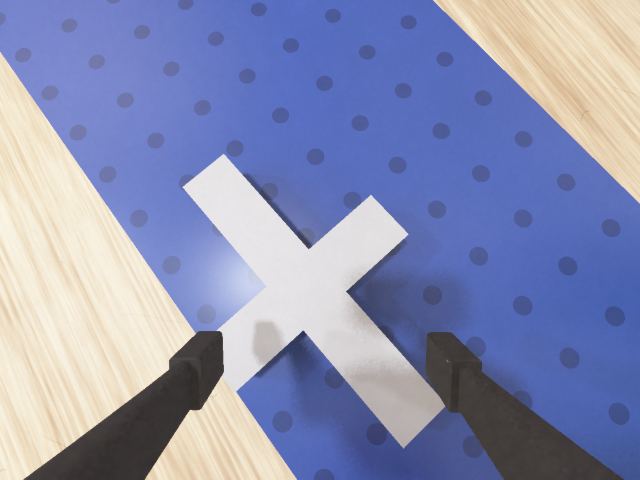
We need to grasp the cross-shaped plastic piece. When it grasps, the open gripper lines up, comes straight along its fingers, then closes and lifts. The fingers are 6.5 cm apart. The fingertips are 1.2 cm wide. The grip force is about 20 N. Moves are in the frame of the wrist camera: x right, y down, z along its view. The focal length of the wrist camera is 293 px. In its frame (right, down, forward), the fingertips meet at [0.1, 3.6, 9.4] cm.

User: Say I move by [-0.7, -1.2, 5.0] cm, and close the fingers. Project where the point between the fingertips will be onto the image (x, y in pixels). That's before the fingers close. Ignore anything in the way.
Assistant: [308, 290]

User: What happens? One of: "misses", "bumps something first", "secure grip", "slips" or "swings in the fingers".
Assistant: secure grip

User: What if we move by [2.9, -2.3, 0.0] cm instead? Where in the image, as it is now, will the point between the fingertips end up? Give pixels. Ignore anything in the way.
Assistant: [413, 281]
